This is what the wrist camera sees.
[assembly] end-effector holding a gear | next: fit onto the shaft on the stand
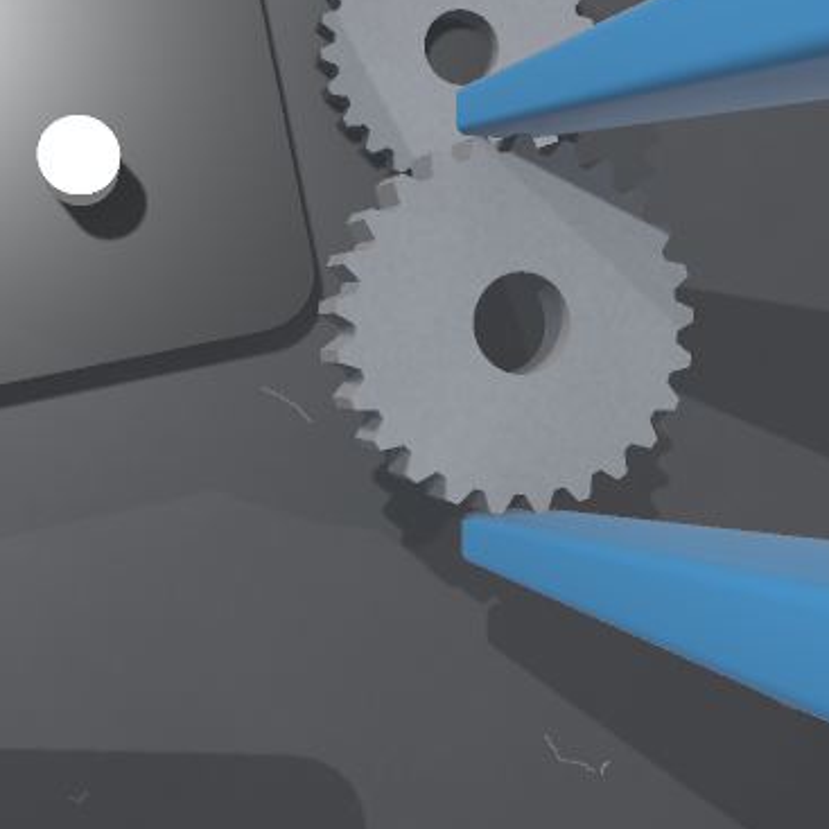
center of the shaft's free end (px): (79, 154)
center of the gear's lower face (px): (498, 323)
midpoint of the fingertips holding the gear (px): (493, 323)
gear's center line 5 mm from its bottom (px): (515, 323)
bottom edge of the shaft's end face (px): (78, 194)
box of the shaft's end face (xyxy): [37, 115, 120, 194]
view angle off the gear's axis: 20 degrees
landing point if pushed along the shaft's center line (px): (439, 324)
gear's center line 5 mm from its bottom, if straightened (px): (510, 323)
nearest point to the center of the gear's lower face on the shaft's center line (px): (75, 122)

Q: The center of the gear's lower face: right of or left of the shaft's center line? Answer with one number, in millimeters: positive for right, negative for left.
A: +43

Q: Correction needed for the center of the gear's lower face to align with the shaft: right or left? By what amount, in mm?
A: left, 43 mm

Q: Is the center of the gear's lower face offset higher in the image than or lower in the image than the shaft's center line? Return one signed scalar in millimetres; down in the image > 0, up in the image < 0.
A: +20

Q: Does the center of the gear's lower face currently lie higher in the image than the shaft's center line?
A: no

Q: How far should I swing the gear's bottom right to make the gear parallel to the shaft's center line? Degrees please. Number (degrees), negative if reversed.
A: +6

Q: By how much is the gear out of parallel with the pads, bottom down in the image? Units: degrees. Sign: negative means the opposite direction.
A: +1
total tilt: 6 degrees
